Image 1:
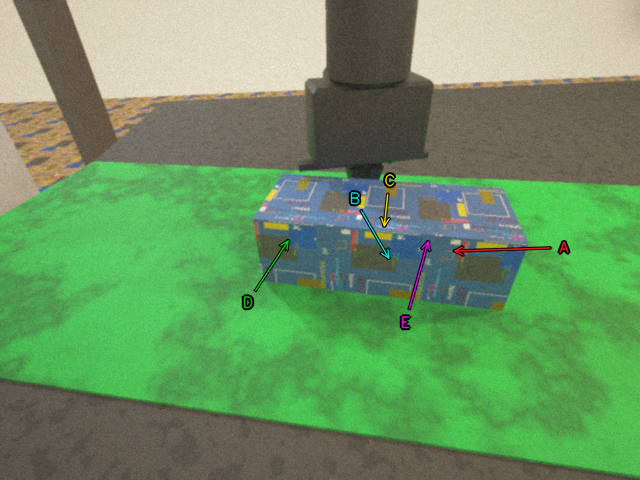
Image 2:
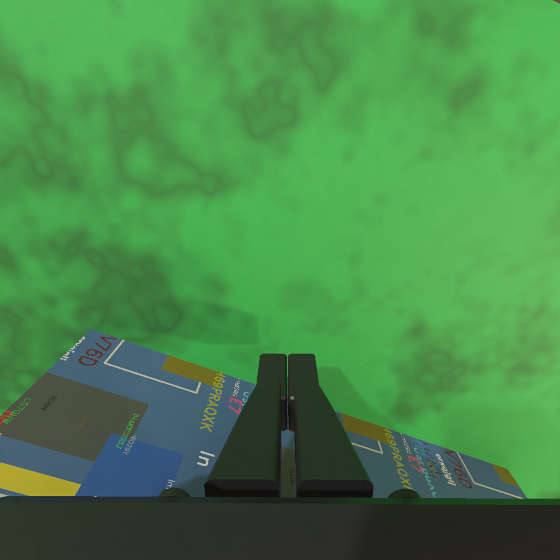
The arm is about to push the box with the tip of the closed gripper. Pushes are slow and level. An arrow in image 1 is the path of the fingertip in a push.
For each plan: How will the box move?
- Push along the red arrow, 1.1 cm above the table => It slides along with almost no turn.
